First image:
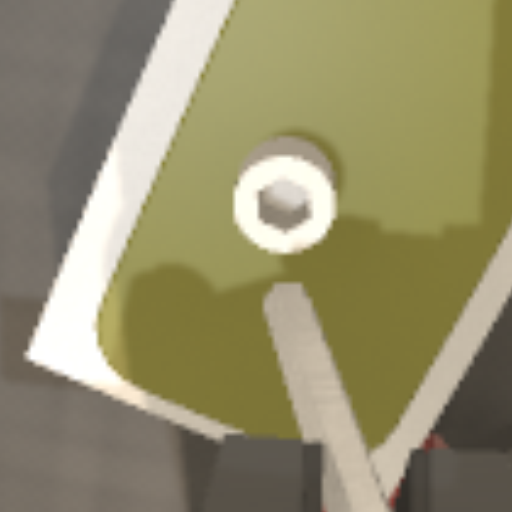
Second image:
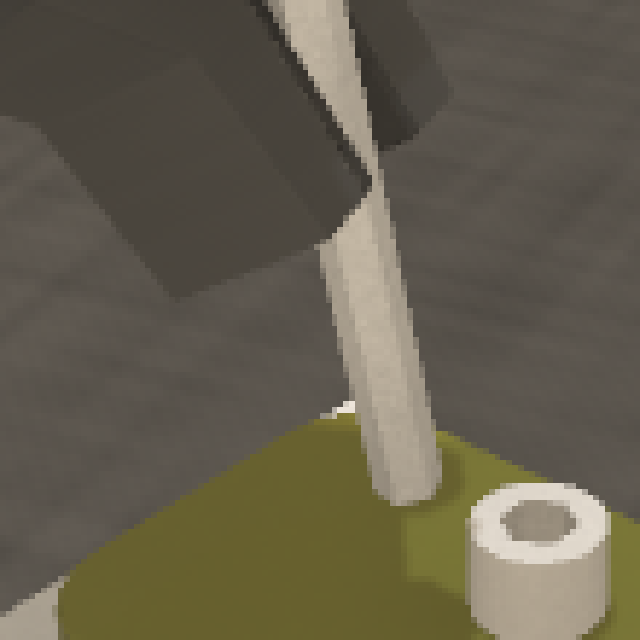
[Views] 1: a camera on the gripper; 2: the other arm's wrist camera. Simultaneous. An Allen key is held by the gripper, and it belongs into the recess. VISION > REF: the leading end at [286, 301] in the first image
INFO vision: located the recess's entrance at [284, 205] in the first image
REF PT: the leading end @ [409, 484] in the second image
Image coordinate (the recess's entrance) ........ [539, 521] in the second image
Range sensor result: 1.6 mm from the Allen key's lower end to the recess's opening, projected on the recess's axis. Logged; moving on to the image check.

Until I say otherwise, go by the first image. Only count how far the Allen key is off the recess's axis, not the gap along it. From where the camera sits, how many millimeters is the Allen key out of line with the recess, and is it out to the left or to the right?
1.0 mm, to the right
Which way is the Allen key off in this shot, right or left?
It's off to the right.
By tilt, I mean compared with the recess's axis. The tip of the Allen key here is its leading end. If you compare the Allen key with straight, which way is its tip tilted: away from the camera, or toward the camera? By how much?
Toward the camera, 4.1 degrees
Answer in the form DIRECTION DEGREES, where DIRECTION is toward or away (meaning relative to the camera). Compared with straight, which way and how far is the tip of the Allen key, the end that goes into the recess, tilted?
toward 4.1
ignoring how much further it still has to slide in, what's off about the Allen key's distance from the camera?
it's too far
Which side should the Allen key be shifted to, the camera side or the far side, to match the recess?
The camera side, 8.8 mm.
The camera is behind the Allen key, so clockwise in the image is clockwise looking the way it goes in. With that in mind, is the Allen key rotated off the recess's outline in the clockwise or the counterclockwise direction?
It's rotated off in the counterclockwise direction.
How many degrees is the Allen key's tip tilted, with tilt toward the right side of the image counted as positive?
-11.8°
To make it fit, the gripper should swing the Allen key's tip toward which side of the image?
Right
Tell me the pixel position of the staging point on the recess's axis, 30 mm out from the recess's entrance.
[267, 353]
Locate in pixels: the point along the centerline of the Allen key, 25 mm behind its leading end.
[342, 463]
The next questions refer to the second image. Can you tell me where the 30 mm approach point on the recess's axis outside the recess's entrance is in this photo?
[543, 118]
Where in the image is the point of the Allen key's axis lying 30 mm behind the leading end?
[330, 126]
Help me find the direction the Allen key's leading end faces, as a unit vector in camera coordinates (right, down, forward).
[0.09, 0.78, 0.61]
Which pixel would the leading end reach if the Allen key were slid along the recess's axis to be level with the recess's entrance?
[409, 504]
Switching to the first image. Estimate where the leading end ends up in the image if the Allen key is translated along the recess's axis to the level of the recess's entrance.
[286, 294]
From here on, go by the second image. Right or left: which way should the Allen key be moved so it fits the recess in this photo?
right
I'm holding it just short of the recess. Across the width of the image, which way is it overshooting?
To the left.
